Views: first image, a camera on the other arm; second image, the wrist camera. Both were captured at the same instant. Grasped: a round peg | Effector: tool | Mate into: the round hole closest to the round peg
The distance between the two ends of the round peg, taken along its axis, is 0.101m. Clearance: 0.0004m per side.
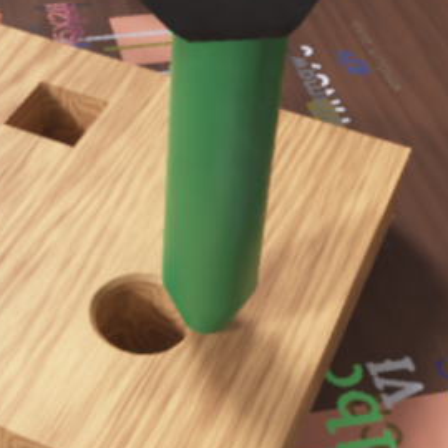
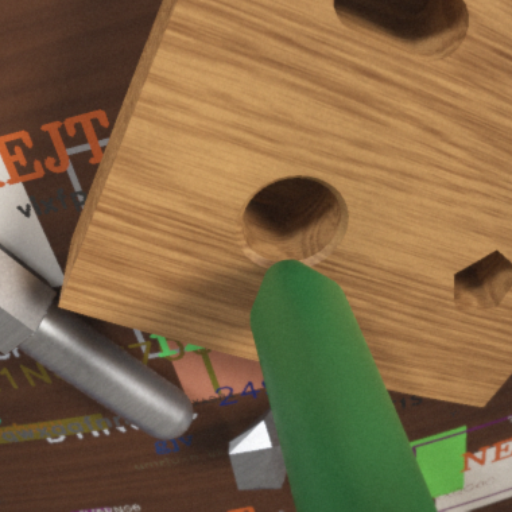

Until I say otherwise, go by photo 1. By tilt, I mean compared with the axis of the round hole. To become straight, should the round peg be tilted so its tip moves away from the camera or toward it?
It should be tilted so its tip moves away from the camera.
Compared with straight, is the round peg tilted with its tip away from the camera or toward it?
It's tilted with its tip toward the camera.
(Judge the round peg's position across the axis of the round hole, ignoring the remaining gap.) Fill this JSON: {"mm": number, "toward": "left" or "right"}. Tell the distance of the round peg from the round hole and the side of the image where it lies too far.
{"mm": 13, "toward": "right"}
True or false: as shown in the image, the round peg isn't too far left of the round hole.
True
